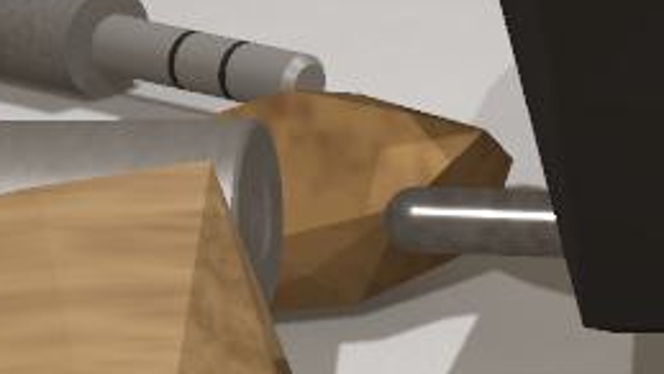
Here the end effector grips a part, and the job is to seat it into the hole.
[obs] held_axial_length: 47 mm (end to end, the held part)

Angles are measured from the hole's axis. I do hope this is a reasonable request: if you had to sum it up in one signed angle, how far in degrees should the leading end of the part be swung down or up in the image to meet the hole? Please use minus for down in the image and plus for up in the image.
-3°
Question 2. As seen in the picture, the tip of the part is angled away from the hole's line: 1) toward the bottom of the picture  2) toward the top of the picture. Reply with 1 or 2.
2
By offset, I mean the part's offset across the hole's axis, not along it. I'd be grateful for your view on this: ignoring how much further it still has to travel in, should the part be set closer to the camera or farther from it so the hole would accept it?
closer
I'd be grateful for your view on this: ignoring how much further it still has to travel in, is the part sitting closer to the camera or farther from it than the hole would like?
farther
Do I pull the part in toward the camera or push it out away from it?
Pull it in toward the camera, 11.7 mm.
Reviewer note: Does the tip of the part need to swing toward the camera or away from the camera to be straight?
The tip needs to swing 6° away from the camera.
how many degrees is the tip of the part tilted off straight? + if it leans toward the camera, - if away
+6°
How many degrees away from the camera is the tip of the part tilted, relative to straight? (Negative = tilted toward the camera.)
-6°
